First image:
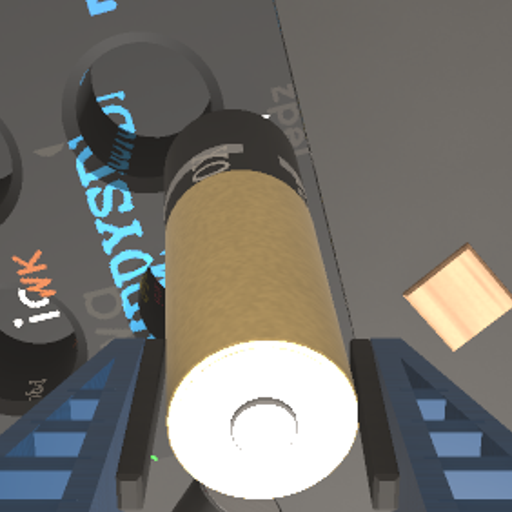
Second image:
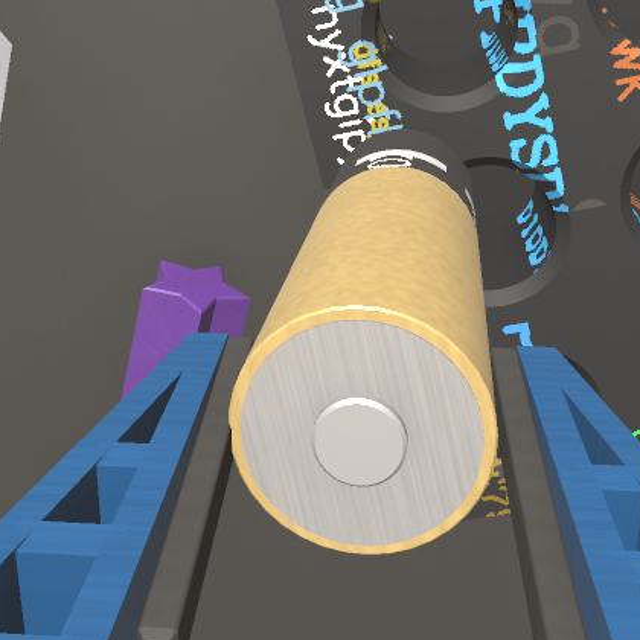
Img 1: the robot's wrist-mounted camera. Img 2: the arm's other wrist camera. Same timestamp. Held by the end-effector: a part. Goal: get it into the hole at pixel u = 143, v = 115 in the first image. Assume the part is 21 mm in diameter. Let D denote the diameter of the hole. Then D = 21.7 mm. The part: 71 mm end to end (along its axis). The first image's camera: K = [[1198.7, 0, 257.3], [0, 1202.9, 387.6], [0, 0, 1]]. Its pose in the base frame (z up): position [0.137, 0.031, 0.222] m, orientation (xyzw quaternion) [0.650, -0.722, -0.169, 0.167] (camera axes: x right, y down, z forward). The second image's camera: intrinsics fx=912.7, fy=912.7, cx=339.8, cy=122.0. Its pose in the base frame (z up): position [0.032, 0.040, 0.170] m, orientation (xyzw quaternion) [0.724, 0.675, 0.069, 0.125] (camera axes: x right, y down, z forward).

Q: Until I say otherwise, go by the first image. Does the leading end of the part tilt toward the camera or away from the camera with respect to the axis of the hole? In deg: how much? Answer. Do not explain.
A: 5 degrees toward
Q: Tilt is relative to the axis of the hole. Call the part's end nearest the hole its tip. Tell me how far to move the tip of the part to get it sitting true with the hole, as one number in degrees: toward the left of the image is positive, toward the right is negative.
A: -3°
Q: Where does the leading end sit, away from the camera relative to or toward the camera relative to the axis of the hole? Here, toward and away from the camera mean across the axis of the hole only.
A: Away
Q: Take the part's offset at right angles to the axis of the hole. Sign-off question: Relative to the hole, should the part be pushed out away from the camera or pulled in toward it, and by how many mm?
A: In toward the camera, 5.9 mm
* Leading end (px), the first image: [231, 172]
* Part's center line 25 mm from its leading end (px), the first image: [240, 242]
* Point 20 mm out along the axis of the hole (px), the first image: [134, 151]
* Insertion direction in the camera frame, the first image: [-0.02, -0.46, 0.89]
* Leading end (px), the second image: [403, 196]
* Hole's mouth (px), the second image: [488, 233]
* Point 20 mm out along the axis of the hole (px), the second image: [501, 290]
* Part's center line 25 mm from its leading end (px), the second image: [394, 248]
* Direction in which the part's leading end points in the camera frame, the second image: [0.12, -0.19, 0.98]
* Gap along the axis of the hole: 5.4 mm
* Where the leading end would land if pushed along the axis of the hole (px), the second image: [403, 184]
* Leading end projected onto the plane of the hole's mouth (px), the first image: [231, 162]
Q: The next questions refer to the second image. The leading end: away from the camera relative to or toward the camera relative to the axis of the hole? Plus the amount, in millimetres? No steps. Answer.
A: 9.9 mm toward
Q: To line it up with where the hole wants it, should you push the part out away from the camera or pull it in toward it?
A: Push out
